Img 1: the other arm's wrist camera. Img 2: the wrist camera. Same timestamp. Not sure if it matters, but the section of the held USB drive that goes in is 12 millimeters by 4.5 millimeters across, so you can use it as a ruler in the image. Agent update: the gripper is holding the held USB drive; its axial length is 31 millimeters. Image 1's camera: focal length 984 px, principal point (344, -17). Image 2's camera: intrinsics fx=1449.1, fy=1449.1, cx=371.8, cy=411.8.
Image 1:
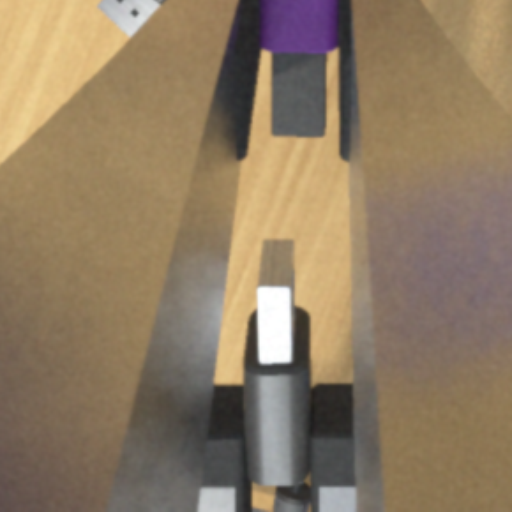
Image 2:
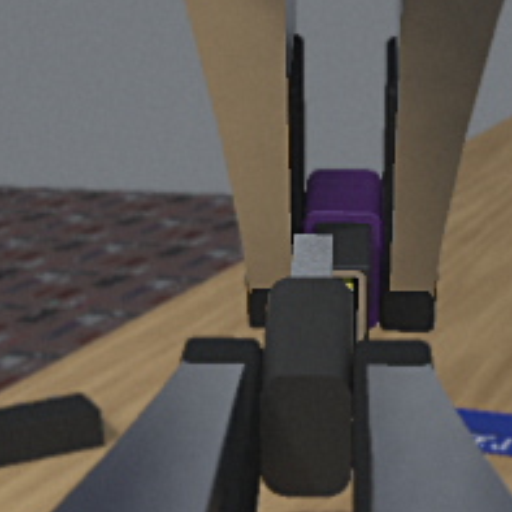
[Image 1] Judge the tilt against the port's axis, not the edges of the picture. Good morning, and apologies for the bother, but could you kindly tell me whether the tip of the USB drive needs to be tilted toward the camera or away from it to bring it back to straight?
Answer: Away

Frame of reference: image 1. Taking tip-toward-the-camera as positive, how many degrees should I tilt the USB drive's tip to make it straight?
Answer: -3 degrees

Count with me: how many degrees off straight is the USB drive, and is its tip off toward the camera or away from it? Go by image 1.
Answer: 3 degrees, toward the camera.

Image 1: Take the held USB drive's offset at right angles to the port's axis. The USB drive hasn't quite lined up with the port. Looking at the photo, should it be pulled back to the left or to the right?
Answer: It should be pulled back to the right.

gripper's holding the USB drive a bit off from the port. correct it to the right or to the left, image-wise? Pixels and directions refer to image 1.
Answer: to the right

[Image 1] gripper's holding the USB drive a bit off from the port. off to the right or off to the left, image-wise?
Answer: to the left

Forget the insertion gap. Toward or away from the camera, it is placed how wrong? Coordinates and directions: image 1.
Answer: Too much toward the camera

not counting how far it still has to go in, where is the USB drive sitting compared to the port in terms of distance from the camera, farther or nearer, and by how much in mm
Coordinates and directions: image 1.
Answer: nearer, 13.5 mm
